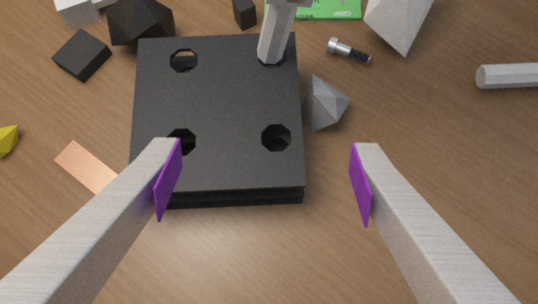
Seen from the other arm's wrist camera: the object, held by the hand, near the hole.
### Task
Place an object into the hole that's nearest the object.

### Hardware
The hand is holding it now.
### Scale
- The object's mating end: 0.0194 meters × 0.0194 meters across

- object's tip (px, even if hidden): [269, 54]
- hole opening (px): [271, 56]
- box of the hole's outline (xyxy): [257, 44, 286, 68]
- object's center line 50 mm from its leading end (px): [280, 11]
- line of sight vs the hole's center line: 34°
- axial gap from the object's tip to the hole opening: 1.9 mm
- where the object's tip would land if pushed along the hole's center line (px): [269, 55]
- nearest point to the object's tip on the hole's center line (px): [271, 55]
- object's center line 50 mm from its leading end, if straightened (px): [267, 12]
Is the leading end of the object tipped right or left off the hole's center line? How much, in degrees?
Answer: left, 11°
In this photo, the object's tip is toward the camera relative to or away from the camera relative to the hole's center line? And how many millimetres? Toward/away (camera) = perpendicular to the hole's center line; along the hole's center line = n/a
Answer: away, 1.0 mm
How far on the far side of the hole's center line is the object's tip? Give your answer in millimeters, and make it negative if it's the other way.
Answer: 1.0
